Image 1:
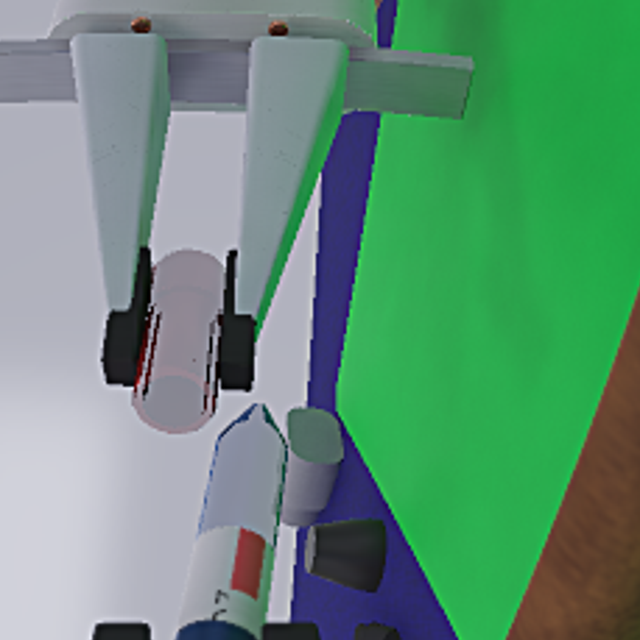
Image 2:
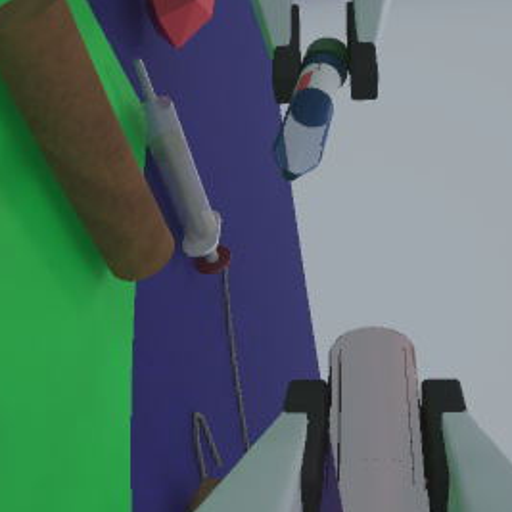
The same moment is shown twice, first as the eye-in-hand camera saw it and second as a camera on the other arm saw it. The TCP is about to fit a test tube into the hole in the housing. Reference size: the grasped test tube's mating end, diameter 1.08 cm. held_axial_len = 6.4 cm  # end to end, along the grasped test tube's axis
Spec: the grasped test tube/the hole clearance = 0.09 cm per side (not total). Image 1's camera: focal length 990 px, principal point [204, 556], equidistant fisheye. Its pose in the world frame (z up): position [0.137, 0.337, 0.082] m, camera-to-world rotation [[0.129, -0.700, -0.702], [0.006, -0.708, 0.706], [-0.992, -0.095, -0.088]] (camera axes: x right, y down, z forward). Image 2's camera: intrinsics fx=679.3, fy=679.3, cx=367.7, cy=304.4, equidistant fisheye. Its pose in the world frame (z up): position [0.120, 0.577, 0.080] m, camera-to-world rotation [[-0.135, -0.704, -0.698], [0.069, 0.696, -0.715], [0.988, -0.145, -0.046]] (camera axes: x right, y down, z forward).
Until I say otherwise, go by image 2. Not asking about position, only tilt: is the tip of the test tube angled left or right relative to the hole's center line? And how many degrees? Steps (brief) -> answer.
Tip at [289, 175]
50 mm back along its center line: [321, 77]
If it were straight, that would be at [303, 71]
The difference has a component of 17.8 px right
At about 3.8 px/mm, that's 17.8 / 3.8 = 4.7 mm
Its rear end leans asin(4.7 / 50) = 5° that way, so its tip points left
Answer: left, 5 deg
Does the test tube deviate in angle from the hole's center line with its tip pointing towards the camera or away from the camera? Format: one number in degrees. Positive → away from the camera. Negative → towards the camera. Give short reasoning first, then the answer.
Tip at [289, 175]
50 mm back along its center line: [321, 77]
If it were straight, that would be at [303, 71]
The difference has a component of 5.1 px away from the camera
At about 3.38 px/mm, that's 5.1 / 3.38 = 1.5 mm
Its rear end leans asin(1.5 / 50) = 2° that way, so its tip points towards the camera
Answer: -2
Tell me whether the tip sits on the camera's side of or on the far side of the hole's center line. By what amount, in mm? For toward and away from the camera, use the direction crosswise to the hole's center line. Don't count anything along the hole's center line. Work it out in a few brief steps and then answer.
Image 2: tip at [289, 175], hole at [372, 354]
Image 1: tip at [258, 409], hole at [174, 401]
Let g be the gap along the axis, d the offset away from image 2's camera, and s the offset to the right in image 2
s ≈ -17.2 mm
In image 2 it looks 36.4 mm out along the axis: 0.75 g - 0.66 d - 0.06 s = 36.4
In image 1 it looks -0.6 mm out along the axis: 0.59 g + 0.79 d + 0.16 s = -0.6
Solving: g = 29.9 mm, d = -19.6 mm
Answer: camera's side, 19.6 mm
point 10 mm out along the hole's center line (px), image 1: [170, 433]
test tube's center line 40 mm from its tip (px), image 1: [225, 603]
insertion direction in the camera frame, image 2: [0.02, 0.70, -0.71]
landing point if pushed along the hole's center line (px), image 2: [277, 275]
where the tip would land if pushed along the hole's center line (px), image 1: [260, 312]
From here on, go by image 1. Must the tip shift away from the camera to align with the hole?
yes
